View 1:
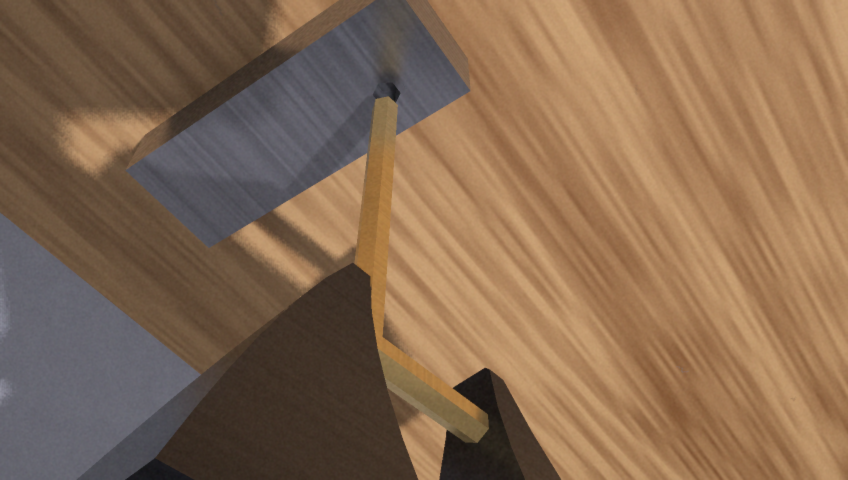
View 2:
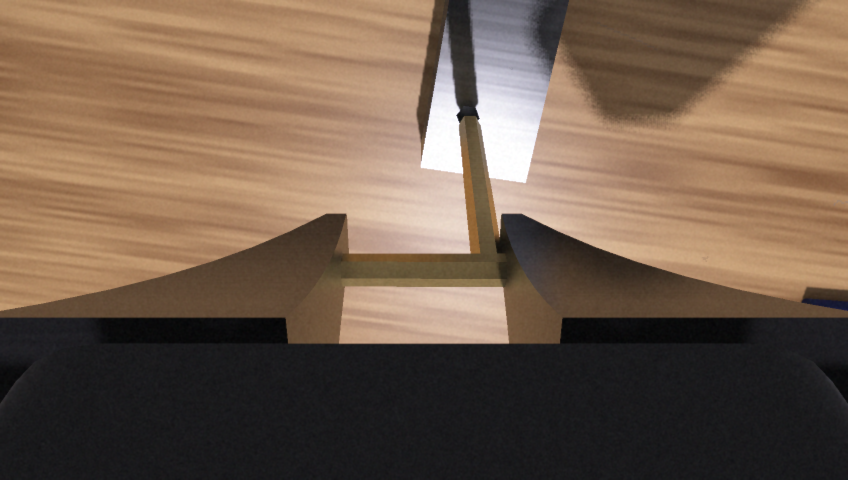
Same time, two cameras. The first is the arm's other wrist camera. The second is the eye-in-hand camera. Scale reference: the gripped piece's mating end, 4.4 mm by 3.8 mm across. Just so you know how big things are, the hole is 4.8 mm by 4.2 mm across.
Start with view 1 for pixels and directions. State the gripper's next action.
Roll the gripped piece 9° clockwise, as seen from its tail end. Then guide it straight in.
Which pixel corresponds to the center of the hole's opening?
(386, 94)
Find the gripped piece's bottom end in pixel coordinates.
(385, 106)
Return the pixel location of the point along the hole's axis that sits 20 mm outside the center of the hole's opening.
(381, 156)
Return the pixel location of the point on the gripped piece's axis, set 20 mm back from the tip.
(378, 173)
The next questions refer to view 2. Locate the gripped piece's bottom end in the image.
(469, 125)
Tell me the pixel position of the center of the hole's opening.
(468, 116)
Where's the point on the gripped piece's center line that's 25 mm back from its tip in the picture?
(476, 177)
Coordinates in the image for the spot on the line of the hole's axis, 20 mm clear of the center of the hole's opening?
(473, 156)
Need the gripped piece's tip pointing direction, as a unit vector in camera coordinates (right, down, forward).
[0.00, -0.47, 0.88]
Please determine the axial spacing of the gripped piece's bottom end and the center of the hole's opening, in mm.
4.7 mm
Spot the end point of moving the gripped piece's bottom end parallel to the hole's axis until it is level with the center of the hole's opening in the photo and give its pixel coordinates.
(468, 116)
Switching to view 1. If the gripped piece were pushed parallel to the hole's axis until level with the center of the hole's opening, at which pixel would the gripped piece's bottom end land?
(386, 93)
